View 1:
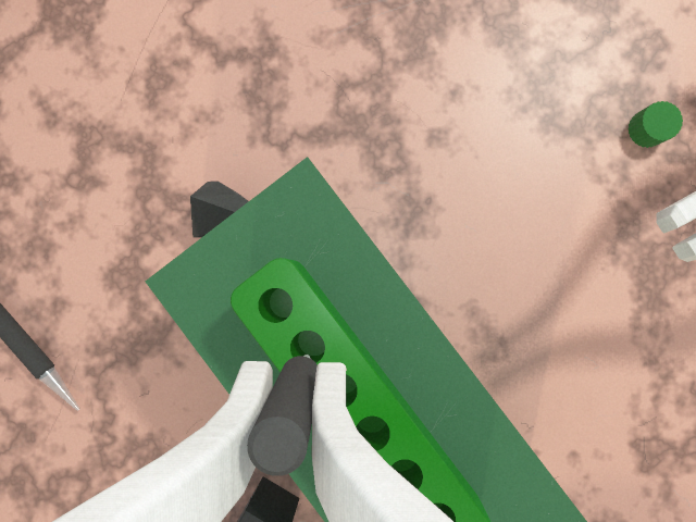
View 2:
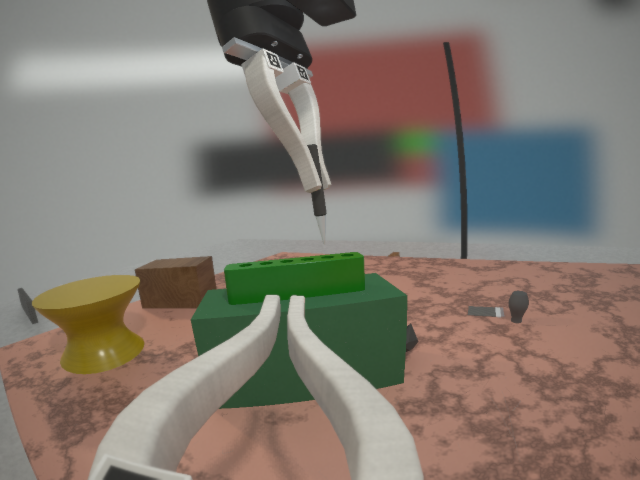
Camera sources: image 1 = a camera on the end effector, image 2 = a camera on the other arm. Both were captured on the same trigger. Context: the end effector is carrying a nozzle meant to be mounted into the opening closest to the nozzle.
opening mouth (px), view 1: (307, 347)
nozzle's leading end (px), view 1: (306, 357)
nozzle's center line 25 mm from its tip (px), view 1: (299, 378)
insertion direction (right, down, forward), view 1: [0.03, 0.02, 1.00]
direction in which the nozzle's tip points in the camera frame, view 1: [0.00, -0.04, 1.00]
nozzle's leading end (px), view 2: (324, 244)
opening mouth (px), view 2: (327, 257)
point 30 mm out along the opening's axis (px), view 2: (324, 215)
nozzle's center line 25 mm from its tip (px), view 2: (319, 210)
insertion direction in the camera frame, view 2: [0.07, 0.98, 0.17]
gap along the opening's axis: 9 mm
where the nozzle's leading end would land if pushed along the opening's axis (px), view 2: (325, 257)
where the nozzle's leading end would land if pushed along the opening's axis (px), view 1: (310, 353)

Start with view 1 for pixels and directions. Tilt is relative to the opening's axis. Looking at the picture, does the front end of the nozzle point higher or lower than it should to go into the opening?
higher

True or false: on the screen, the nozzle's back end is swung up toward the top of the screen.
False

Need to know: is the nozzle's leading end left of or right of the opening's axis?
right

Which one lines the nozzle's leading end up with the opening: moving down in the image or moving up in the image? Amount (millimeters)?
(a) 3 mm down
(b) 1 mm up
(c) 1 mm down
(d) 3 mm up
b

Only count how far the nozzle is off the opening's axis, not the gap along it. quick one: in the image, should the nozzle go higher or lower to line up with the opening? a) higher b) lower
a

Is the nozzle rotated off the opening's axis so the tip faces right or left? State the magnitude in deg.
2° left

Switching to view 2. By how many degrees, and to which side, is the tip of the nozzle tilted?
4° to the right

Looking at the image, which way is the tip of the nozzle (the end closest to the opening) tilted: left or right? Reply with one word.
right
